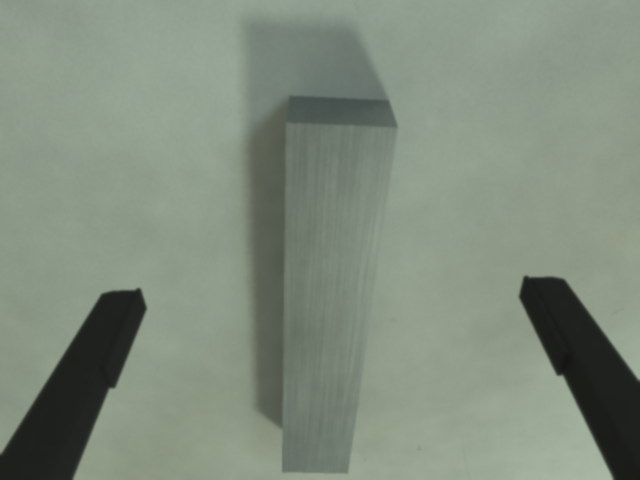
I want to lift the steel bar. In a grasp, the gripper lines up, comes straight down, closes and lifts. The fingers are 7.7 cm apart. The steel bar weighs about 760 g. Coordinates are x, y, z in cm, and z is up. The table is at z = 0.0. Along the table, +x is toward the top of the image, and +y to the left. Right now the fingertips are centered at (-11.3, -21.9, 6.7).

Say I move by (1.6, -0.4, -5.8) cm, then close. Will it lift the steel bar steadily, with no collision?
No

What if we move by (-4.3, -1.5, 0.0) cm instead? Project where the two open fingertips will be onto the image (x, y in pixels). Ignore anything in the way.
(235, 424) and (541, 416)

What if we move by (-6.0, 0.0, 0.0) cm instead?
(187, 464) and (470, 457)

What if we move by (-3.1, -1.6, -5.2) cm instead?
(258, 264) and (497, 256)
